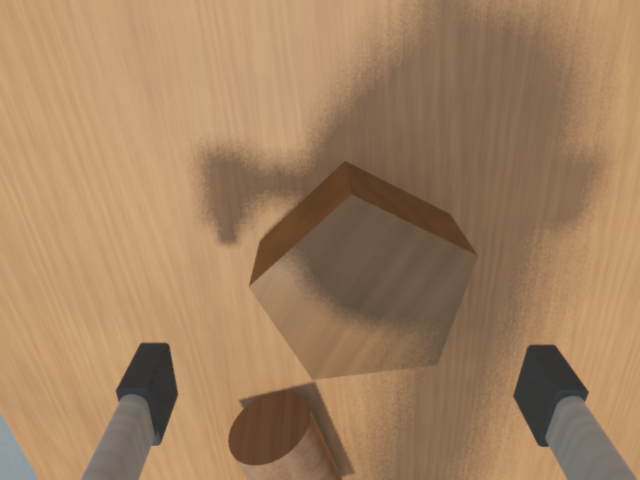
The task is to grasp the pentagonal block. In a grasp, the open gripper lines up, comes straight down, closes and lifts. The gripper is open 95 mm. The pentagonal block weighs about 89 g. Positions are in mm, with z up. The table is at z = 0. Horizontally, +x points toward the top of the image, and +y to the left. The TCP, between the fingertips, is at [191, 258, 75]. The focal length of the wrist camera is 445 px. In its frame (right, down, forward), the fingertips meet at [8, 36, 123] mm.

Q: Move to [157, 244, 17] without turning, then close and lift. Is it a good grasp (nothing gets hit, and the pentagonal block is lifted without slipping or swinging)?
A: Yes

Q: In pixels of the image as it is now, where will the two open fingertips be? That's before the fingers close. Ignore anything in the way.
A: [255, 332] and [478, 333]

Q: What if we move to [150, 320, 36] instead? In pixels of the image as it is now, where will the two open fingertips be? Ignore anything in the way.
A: [58, 378] and [300, 379]

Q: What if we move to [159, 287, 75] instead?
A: [94, 450] and [402, 450]

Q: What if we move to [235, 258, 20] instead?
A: [201, 156] and [479, 159]

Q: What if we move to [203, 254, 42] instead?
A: [208, 270] and [496, 272]

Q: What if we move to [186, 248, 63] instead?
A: [220, 355] and [531, 356]

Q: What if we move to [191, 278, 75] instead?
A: [100, 370] and [446, 371]

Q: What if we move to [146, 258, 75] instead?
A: [195, 478] and [490, 478]
